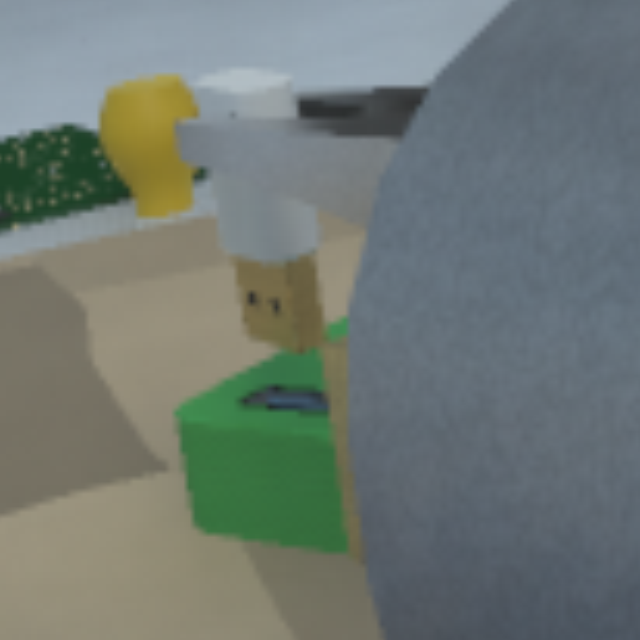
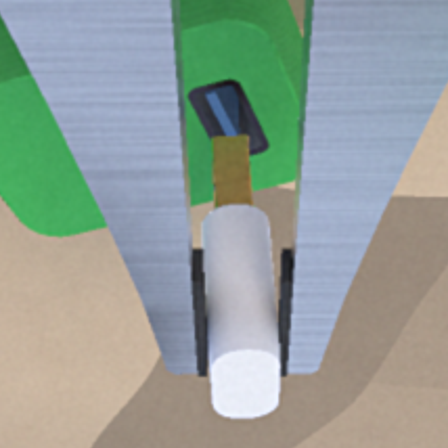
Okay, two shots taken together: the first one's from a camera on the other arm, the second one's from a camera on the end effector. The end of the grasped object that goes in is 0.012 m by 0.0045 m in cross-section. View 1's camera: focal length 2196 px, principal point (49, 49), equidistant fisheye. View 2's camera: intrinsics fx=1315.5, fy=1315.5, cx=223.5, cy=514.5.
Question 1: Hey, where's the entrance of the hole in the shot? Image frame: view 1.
(295, 399)
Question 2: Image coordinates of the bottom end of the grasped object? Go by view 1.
(287, 340)
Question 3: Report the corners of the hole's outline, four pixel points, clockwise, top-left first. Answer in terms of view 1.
(243, 402), (268, 389), (347, 396), (323, 410)
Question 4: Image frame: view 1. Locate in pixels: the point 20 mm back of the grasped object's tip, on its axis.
(260, 185)
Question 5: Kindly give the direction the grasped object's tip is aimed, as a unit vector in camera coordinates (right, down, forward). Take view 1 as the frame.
[0.19, 0.96, 0.19]
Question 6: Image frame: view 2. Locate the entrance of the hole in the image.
(229, 121)
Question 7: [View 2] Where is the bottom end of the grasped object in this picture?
(229, 167)
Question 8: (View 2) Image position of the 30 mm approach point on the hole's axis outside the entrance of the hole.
(235, 313)
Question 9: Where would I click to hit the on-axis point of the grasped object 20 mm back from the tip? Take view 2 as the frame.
(239, 294)
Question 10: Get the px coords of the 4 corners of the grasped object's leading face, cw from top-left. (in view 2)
(211, 135), (247, 133), (247, 198), (213, 200)
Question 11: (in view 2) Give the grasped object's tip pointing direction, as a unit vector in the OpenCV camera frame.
[-0.05, -0.89, 0.46]
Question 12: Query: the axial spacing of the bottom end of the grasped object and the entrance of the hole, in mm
7.7
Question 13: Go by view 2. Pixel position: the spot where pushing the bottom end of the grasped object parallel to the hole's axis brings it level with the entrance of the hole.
(228, 120)
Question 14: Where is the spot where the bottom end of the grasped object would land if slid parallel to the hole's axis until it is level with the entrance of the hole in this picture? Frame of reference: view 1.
(296, 399)
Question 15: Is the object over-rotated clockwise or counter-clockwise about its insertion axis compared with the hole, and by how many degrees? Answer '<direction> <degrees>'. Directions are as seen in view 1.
clockwise 19
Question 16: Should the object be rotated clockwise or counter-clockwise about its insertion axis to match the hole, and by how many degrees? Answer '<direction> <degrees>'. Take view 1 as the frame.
counter-clockwise 19
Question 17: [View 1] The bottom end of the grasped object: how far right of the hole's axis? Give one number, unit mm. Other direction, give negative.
+0.1
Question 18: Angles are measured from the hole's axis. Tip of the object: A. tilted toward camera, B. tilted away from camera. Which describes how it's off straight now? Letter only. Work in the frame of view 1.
B
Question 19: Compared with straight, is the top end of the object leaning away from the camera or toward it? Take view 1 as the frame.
Toward
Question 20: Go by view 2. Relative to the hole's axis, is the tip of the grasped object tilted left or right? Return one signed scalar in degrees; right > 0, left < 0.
-2
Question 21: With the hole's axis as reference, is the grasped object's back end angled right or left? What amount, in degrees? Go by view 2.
2° right
